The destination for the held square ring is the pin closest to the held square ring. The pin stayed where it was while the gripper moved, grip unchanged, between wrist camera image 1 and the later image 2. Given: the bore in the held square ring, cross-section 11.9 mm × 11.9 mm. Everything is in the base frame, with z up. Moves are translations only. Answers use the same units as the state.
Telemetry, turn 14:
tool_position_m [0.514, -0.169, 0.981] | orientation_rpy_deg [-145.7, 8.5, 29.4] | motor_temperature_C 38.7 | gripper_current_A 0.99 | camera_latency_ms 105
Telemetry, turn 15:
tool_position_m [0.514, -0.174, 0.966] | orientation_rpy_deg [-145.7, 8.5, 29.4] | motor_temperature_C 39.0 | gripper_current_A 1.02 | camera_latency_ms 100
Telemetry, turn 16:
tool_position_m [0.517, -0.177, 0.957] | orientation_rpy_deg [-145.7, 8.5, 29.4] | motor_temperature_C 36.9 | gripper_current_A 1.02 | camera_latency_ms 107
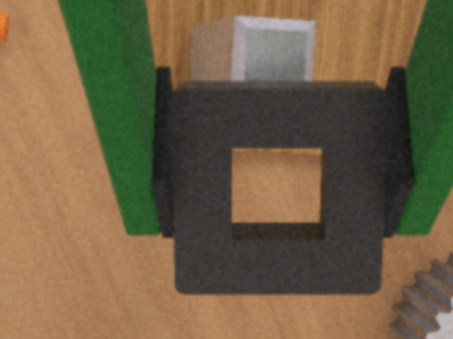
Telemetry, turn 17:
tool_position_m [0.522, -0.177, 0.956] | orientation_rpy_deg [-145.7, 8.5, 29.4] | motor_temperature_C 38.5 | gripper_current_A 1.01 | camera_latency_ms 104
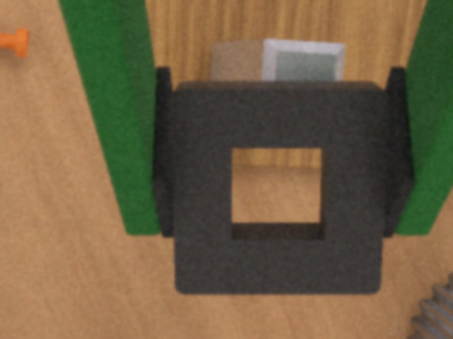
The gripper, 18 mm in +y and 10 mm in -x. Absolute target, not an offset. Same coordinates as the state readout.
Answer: [0.512, -0.159, 0.956]
